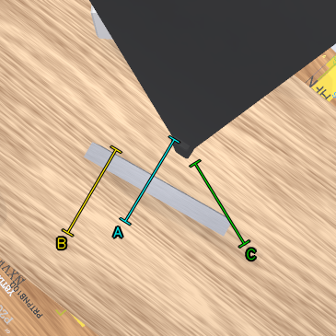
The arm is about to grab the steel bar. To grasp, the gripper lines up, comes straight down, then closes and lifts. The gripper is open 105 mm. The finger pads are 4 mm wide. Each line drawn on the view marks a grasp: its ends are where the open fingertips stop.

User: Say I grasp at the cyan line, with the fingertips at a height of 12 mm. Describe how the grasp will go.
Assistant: It's held firmly, and lifts cleanly.
